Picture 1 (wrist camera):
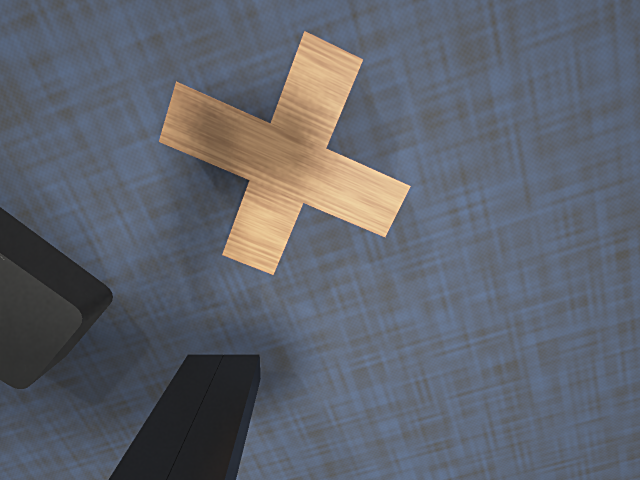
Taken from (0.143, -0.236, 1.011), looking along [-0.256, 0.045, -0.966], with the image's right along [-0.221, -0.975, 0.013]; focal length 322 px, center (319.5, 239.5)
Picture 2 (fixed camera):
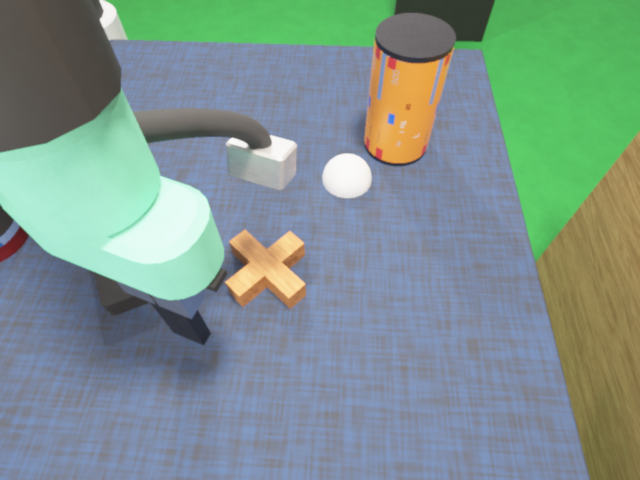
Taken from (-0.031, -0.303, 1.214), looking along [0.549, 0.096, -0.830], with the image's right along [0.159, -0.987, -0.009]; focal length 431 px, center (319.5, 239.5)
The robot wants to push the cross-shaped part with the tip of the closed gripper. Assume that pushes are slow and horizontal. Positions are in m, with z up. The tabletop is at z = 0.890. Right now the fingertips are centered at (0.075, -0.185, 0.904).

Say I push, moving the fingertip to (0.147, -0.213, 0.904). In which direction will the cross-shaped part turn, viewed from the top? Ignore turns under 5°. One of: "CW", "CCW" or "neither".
CW
